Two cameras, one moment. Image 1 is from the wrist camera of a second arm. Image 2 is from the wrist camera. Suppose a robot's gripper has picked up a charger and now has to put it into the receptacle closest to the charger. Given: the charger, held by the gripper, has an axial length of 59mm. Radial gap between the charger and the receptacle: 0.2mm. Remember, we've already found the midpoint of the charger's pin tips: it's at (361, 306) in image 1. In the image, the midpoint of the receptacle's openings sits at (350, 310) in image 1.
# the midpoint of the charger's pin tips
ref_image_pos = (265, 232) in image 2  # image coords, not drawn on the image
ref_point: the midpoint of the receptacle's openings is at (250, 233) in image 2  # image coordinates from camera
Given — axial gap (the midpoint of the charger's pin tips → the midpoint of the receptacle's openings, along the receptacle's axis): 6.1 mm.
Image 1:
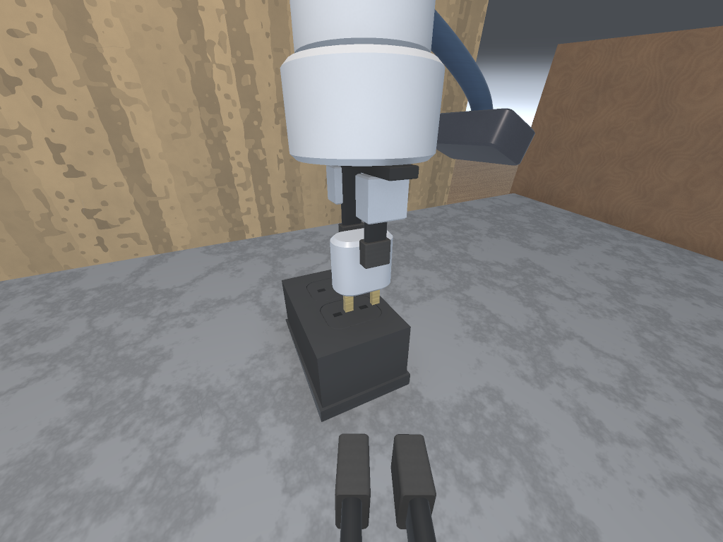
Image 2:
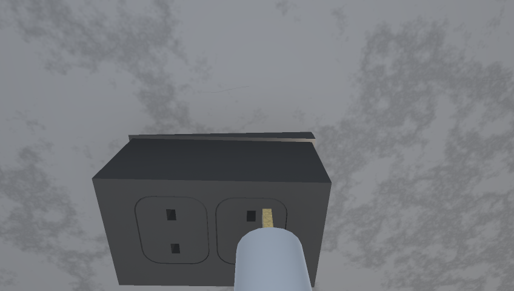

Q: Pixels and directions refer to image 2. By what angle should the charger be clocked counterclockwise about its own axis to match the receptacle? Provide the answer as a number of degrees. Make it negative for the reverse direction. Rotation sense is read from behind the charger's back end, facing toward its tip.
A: 0

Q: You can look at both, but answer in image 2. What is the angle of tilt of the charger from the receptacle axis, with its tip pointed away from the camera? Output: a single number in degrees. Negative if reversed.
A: 0

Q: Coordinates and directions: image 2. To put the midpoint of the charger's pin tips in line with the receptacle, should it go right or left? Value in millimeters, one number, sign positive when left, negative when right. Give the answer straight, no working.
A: +7

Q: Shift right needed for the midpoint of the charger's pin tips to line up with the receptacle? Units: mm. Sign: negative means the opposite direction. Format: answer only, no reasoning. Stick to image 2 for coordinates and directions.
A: -7

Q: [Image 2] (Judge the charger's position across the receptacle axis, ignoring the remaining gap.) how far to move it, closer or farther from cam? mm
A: farther, 6 mm

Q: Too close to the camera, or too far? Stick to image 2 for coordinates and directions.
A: Too close.

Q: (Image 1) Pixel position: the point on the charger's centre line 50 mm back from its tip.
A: (361, 246)

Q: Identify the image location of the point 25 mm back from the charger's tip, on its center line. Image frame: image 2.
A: (268, 276)

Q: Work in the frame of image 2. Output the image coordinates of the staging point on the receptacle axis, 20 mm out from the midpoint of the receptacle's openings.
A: (250, 265)

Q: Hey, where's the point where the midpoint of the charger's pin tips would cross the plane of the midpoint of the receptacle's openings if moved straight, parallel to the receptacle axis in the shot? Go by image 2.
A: (265, 223)

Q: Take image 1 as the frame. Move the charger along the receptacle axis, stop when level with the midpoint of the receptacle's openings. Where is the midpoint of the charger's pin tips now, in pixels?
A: (361, 313)
